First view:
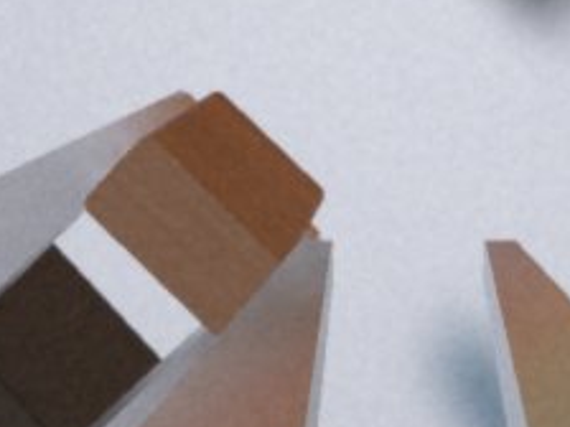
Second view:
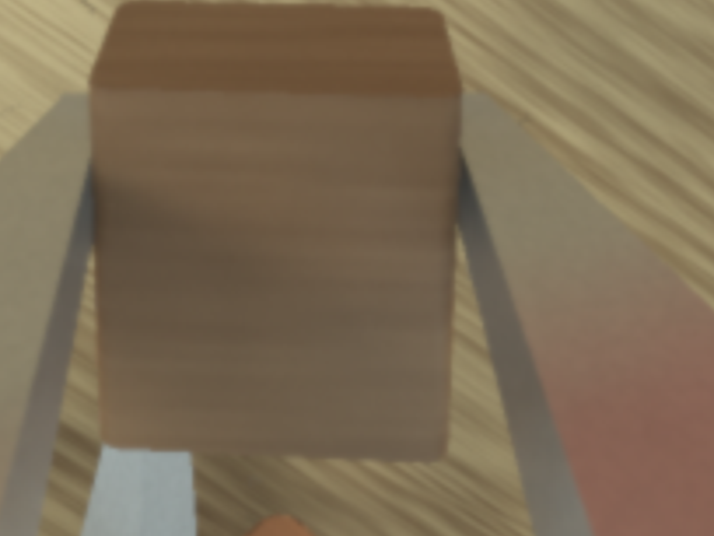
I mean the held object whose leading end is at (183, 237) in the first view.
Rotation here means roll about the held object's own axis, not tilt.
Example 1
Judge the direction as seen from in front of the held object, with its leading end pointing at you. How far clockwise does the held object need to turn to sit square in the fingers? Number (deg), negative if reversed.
+3
